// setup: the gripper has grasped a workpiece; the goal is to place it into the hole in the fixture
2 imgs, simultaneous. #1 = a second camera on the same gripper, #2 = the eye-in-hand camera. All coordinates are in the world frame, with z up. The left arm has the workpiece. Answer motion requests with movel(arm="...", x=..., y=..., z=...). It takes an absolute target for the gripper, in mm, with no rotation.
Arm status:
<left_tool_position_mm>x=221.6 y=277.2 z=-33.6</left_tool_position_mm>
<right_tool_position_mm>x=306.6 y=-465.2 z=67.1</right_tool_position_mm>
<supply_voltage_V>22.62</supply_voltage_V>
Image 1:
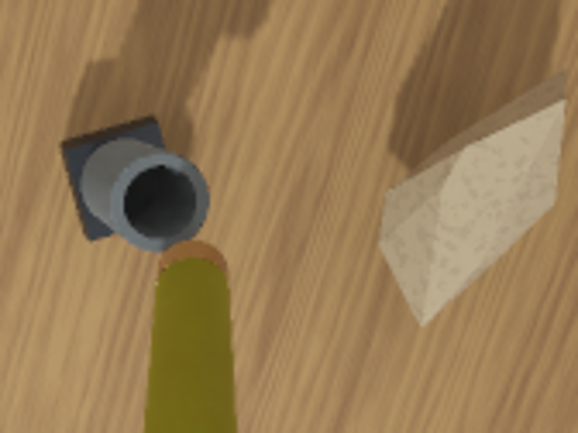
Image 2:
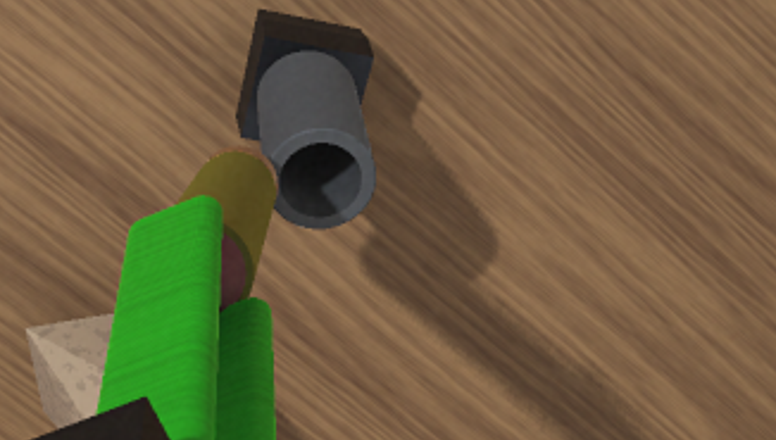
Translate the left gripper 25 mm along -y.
movel(arm="left", x=221.6, y=252.2, z=-33.6)
